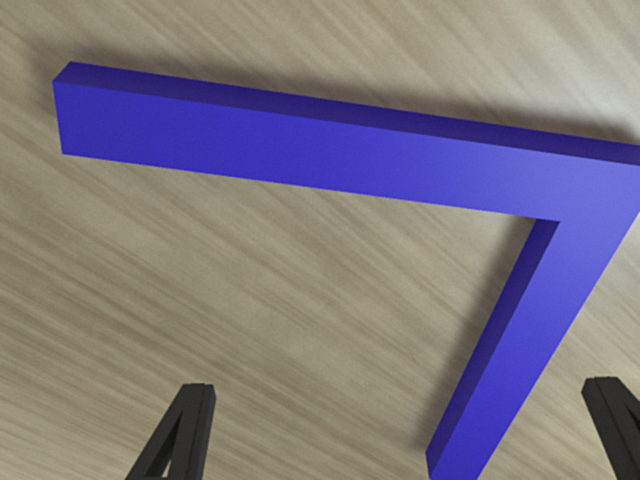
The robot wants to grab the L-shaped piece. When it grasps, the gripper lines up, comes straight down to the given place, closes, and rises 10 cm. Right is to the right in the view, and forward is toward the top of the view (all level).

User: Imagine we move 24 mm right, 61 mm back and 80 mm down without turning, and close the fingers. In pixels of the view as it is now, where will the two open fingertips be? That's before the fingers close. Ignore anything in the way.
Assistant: (337, 311) and (523, 307)

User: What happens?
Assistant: A finger hits the L-shaped piece on the way in.
